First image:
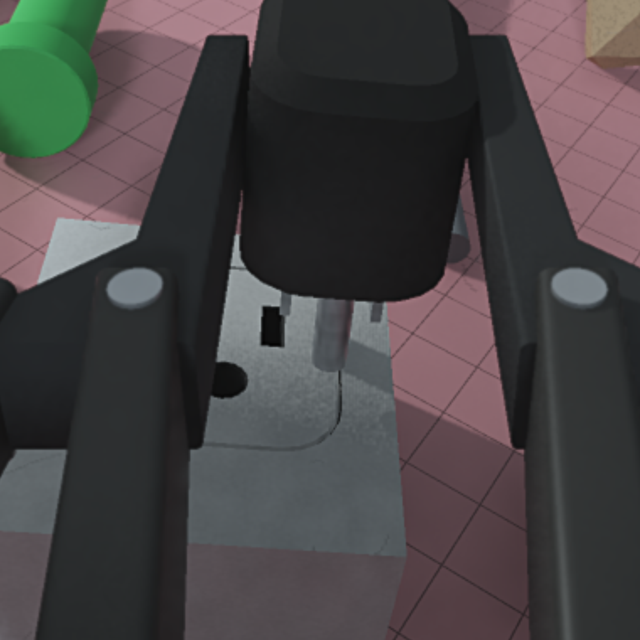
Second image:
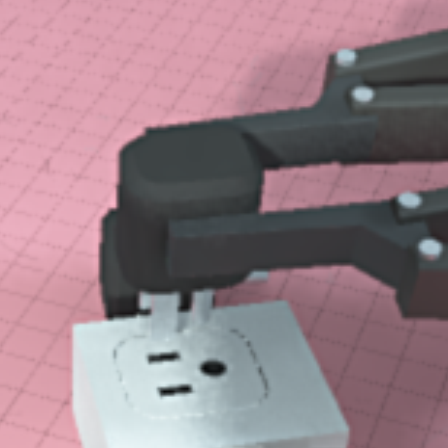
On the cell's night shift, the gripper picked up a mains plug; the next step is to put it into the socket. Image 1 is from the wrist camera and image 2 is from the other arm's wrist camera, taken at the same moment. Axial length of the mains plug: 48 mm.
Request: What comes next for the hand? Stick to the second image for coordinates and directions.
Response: Tilt the mains plug's top 2.3 deg further from the camera, pivoting on its tip. Move the mains plug 4 mm to the right and 13 mm nearer to the camera. Then guide it straight in.
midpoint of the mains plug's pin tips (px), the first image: (329, 330)
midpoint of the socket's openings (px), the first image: (226, 348)
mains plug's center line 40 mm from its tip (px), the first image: (360, 84)
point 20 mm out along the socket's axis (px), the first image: (239, 236)
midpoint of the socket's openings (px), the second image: (189, 371)
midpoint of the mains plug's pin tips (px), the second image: (177, 321)
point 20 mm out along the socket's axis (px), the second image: (195, 305)
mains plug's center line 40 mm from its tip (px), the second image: (188, 185)
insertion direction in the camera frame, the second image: [0.02, 0.69, 0.72]
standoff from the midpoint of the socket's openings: 5 mm
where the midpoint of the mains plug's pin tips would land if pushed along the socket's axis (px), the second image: (176, 336)
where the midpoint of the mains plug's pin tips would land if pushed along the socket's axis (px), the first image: (324, 356)
